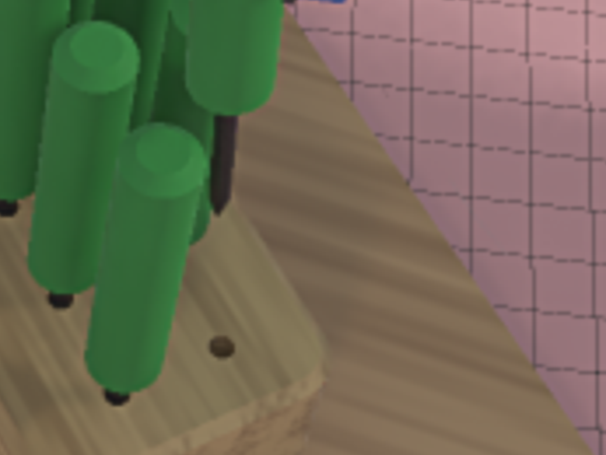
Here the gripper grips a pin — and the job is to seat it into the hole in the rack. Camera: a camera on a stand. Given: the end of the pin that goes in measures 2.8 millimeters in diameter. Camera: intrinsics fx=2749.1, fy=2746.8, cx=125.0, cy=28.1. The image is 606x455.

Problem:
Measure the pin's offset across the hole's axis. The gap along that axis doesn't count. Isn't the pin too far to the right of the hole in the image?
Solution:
No
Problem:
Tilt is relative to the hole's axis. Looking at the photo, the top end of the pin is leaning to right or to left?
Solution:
left
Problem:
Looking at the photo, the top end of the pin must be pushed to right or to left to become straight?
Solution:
right
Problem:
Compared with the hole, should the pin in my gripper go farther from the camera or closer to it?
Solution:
It should go farther from the camera.
